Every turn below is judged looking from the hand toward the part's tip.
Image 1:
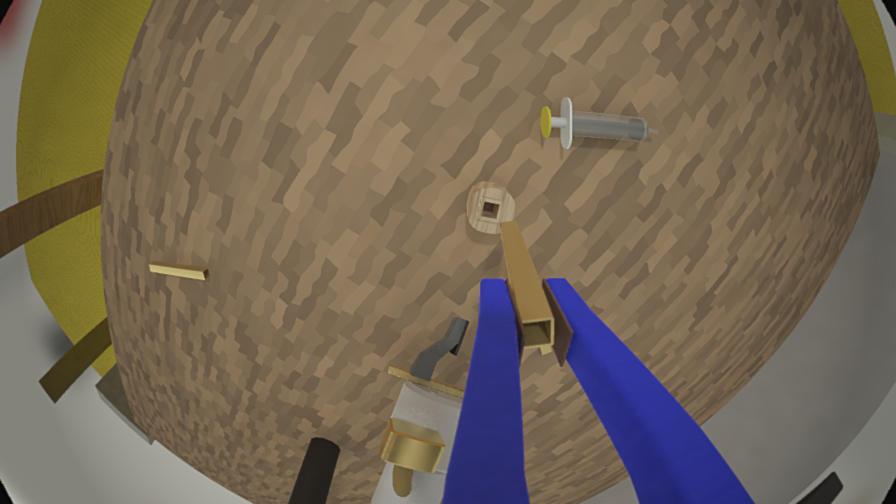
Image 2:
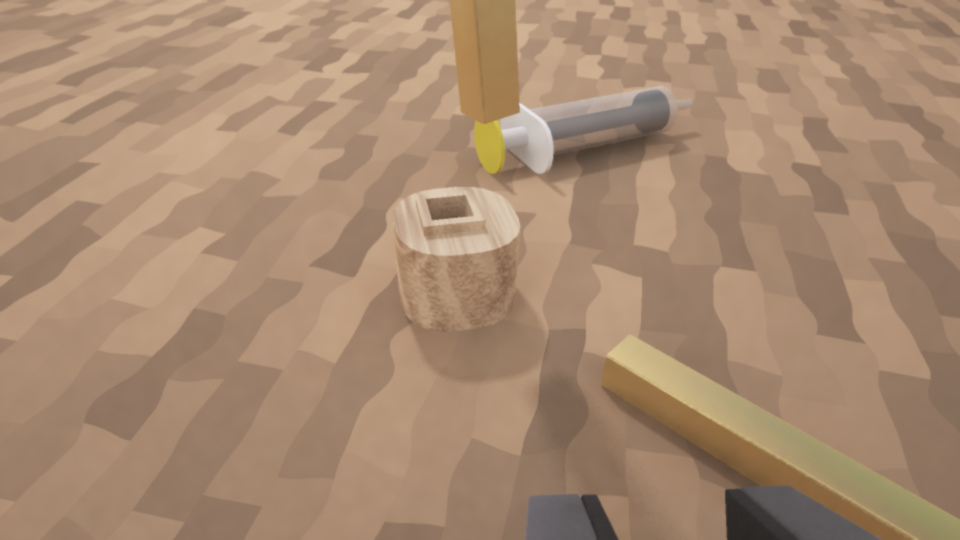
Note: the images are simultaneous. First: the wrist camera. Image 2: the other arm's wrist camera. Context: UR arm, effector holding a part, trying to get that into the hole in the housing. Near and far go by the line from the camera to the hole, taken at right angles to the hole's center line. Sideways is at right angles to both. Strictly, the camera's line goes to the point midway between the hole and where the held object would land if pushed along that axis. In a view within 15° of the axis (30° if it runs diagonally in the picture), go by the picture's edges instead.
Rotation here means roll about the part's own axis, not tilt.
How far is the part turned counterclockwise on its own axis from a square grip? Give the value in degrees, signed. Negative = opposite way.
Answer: +9.8
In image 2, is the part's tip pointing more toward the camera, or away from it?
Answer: Away
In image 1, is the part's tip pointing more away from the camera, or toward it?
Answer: Away
